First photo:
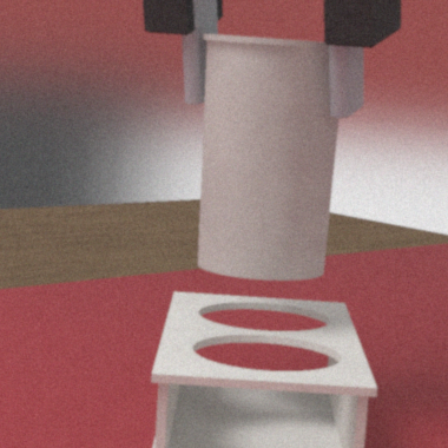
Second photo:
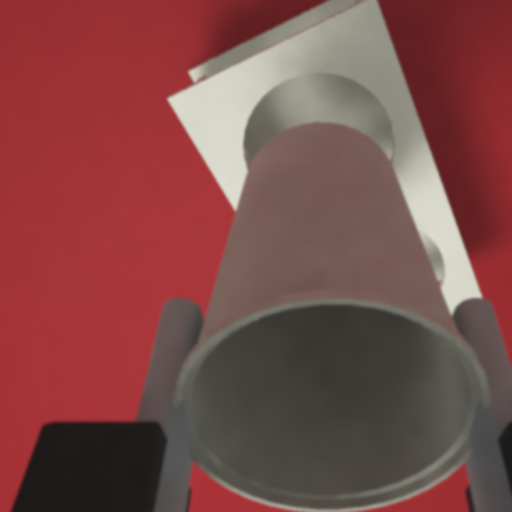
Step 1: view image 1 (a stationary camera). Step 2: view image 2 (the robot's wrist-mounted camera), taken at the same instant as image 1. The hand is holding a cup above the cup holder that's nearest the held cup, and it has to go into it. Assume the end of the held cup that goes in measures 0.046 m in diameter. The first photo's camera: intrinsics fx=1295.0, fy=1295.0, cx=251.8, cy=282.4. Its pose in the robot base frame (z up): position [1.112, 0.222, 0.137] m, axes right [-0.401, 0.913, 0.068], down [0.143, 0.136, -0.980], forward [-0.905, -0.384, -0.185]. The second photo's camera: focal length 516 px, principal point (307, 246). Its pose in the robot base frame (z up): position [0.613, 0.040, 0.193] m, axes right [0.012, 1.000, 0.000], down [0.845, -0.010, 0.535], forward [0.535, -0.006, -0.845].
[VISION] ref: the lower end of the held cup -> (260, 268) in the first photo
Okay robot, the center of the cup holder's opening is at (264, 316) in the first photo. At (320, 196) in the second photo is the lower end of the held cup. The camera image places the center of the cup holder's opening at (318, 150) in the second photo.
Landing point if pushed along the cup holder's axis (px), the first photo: (257, 319)
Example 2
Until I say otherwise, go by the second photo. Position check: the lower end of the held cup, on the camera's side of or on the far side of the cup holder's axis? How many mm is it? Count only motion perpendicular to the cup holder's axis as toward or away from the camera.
Far side, 7 mm
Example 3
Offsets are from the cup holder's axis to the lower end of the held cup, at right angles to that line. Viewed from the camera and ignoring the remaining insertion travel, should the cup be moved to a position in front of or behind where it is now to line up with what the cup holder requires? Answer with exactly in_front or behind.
in_front
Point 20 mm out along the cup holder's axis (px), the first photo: (268, 263)
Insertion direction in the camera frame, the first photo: [-0.07, 0.98, 0.19]
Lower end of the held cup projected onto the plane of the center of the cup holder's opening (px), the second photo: (319, 170)
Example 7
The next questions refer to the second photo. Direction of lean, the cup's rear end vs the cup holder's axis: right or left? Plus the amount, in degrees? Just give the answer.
0 deg
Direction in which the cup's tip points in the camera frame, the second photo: [0.00, -0.54, 0.84]
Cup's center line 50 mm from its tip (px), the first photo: (270, 130)
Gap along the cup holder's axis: 19 mm
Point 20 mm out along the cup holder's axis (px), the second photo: (319, 176)
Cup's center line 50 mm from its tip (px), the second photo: (325, 301)
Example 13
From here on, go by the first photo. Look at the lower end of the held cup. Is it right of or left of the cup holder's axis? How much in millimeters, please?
Left, 2 mm
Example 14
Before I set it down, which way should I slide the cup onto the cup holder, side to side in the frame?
Right
